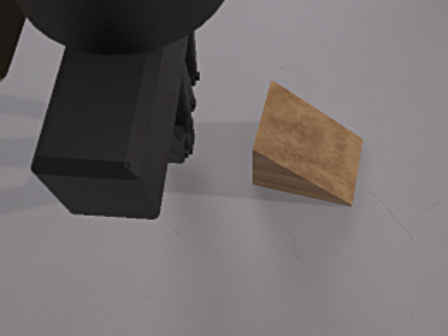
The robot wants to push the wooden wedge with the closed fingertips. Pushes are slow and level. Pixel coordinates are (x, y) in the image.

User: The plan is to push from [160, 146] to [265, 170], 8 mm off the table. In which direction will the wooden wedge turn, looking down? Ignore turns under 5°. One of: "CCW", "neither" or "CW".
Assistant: CCW
